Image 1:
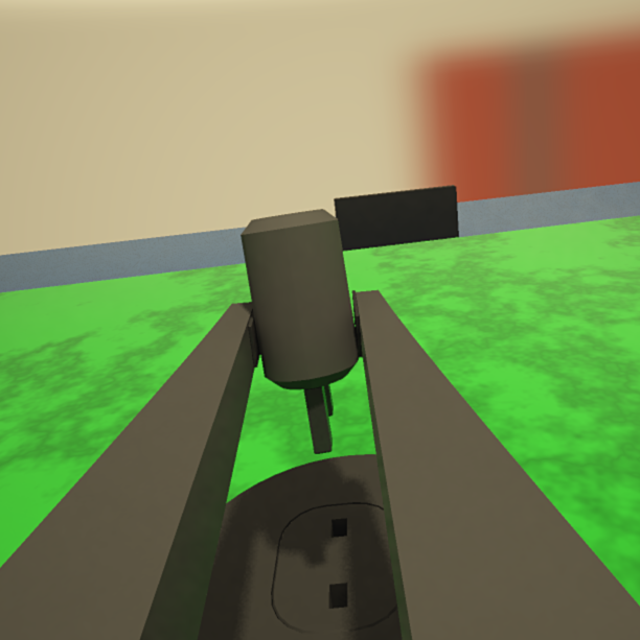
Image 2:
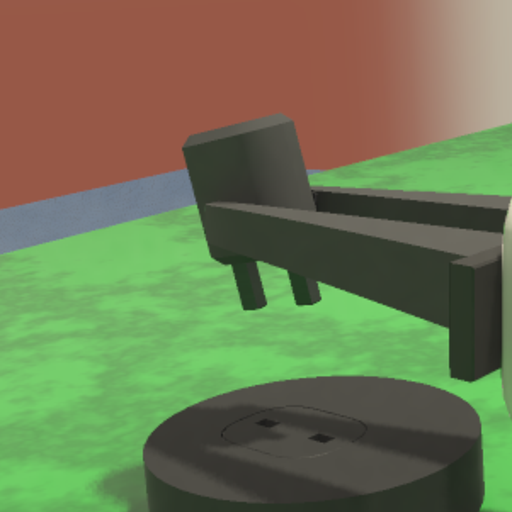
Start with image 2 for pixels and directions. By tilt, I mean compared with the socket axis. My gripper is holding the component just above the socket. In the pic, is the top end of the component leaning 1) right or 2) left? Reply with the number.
2

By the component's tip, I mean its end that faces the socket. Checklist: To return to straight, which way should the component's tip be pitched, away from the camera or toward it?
The tip should be pitched 5° away from the camera.

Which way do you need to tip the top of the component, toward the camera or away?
toward

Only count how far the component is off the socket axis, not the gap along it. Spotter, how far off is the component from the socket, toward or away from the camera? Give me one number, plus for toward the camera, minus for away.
-1 mm
